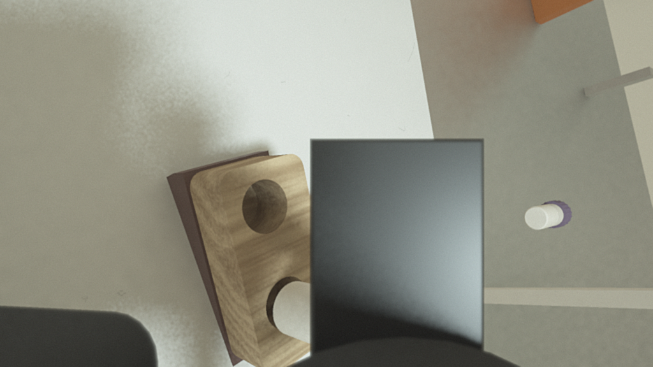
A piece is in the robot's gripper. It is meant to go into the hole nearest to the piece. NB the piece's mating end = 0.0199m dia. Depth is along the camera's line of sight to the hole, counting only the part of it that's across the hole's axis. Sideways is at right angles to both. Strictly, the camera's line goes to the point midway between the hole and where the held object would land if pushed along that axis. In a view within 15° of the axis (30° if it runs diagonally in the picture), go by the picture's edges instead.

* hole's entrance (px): [287, 302]
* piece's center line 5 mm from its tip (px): [301, 309]
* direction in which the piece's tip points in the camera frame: [-0.66, 0.04, 0.75]
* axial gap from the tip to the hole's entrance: 0.6 cm
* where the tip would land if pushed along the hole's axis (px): [283, 303]
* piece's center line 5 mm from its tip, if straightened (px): [301, 310]

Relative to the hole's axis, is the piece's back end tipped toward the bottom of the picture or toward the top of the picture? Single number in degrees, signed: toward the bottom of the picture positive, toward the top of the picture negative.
-1

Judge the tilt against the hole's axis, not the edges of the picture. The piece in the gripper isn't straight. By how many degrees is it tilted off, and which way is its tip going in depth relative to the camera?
3°, tip away from the camera

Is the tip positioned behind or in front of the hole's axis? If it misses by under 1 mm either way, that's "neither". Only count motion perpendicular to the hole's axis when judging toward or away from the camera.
in front
